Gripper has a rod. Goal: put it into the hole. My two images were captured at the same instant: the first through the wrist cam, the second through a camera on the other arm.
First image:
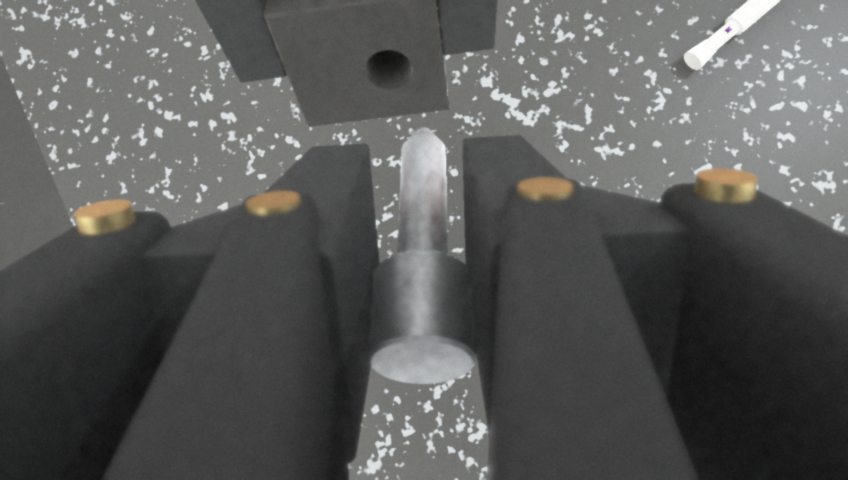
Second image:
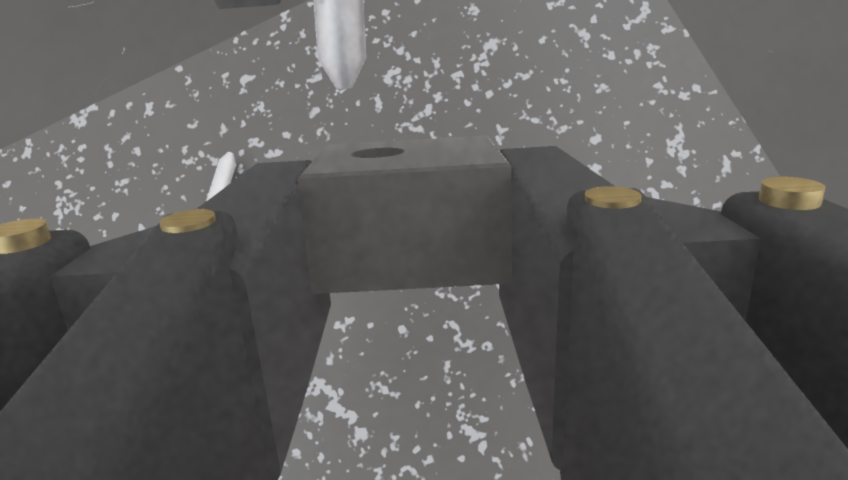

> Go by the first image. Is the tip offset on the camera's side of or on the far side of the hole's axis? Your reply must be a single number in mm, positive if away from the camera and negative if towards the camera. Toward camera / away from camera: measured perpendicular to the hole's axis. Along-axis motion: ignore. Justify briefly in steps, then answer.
The first image: tip at (423, 132), hole at (388, 70)
The second image: tip at (344, 88), hole at (377, 152)
Let g be the gap along the axis, d the offset away from the first image's camera, and s the offset to the right in the first image
s ≈ 5.7 mm
In the first image it looks 9.8 mm out along the axis: 0.6 g + 0.8 d - 0.04 s = 9.8
In the second image it looks 9.9 mm out along the axis: 0.98 g + 0.17 d + 0.04 s = 9.9
Solving: g = 8.8 mm, d = 5.9 mm
Final answer: 5.9
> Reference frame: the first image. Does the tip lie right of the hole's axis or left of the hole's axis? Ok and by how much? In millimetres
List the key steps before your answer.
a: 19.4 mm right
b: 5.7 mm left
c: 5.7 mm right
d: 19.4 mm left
Tip at (423, 132), hole at (388, 70)
Gap along the axis ≈ 8.8 mm
Pushed straight in, it lands at (422, 98)
Its miss has a component of 33.1 px right
Scale that way ≈ 5.85 px/mm
Offset = 33.1 / 5.85 = 5.7 mm
Final answer: c
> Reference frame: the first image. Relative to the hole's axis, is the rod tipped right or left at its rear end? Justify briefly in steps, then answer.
Tip at (423, 132)
30 mm back along its center line: (422, 286)
If it were straight, that would be at (429, 286)
The difference has a component of 7.3 px left
At about 7.45 px/mm, that's 7.3 / 7.45 = 1.0 mm
Its rear end leans asin(1.0 / 30) = 2° that way, so its tip points right
Final answer: Left
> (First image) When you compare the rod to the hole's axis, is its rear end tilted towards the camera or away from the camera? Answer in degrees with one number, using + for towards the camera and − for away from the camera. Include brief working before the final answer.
Tip at (423, 132)
30 mm back along its center line: (422, 286)
If it were straight, that would be at (429, 286)
The difference has a component of 0.2 px away from the camera
At about 3.96 px/mm, that's 0.2 / 3.96 = 0.1 mm
Its rear end leans asin(0.1 / 30) = 0° that way
Final answer: 0
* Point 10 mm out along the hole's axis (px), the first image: (388, 110)
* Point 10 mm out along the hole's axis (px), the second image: (371, 80)
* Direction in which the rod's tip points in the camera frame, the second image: [0.03, 0.94, 0.33]
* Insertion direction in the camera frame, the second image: [0.06, 0.94, 0.32]
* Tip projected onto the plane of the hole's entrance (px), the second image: (349, 146)
